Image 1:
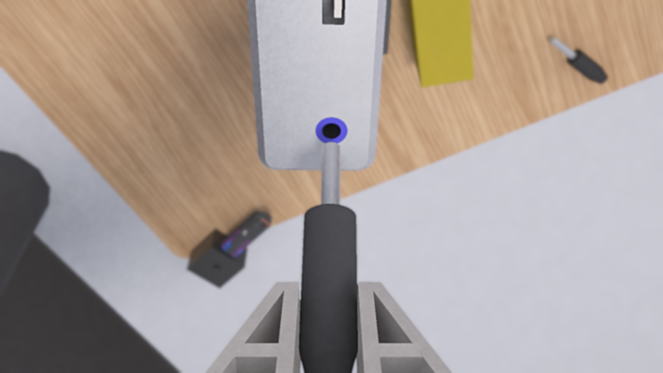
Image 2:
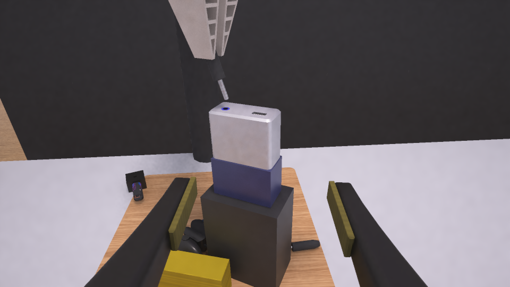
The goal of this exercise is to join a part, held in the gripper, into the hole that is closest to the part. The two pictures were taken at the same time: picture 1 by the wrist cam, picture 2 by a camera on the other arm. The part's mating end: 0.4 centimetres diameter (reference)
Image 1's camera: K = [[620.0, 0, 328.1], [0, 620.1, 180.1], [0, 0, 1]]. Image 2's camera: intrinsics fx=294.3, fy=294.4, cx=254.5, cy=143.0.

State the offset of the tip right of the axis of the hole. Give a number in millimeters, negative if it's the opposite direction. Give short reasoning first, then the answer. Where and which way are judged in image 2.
Tip at (226, 99), hole at (225, 108)
Gap along the axis ≈ 8.8 mm
Pushed straight in, it lands at (227, 109)
Its miss has a component of 1.9 px right
Scale that way ≈ 1.15 px/mm
Offset = 1.9 / 1.15 = 1.7 mm
Answer: 1.7

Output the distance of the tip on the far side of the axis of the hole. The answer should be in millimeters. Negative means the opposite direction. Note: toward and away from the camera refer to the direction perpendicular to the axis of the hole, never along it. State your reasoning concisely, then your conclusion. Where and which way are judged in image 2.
Image 2: tip at (226, 99), hole at (225, 108)
Image 1: tip at (331, 145), hole at (331, 130)
Let g be the gap along the axis, d the offset away from image 2's camera, and s the offset to the right in image 2
s ≈ 1.7 mm
In image 2 it looks 7.9 mm out along the axis: 0.94 g + 0.35 d = 7.9
In image 1 it looks -0.1 mm across the axis (right is positive): -0.87 d - 0.49 s = -0.1
Solving: g = 8.7 mm, d = -0.8 mm
Answer: -0.8

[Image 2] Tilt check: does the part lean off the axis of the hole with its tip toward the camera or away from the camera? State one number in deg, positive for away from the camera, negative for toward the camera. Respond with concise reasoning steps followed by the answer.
If it were straight, the part would be seen about 71° from end-on
It's seen about 82° from end-on
Its tail end leans 82 - 71 = 11° away from the camera, so its tip points toward the camera
Answer: -11

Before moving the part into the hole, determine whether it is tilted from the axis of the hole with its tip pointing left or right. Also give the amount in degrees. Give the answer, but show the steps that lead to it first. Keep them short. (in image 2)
Tip at (226, 99)
30 mm back along its center line: (214, 65)
If it were straight, that would be at (224, 63)
The difference has a component of 10.0 px left
At about 1.23 px/mm, that's 10.0 / 1.23 = 8.1 mm
Its tail end leans asin(8.1 / 30) = 16° that way, so its tip points right
Answer: right, 16 deg

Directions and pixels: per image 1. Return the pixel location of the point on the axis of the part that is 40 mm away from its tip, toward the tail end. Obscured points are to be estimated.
(328, 322)

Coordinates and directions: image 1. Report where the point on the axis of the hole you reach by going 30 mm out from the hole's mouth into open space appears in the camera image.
(332, 216)

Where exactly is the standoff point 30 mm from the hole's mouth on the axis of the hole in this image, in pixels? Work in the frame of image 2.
(223, 74)

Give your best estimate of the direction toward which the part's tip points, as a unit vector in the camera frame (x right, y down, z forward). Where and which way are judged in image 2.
[0.31, 0.90, 0.31]

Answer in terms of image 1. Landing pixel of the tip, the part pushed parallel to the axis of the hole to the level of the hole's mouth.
(331, 124)

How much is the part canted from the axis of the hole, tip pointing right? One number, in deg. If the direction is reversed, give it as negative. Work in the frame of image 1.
1
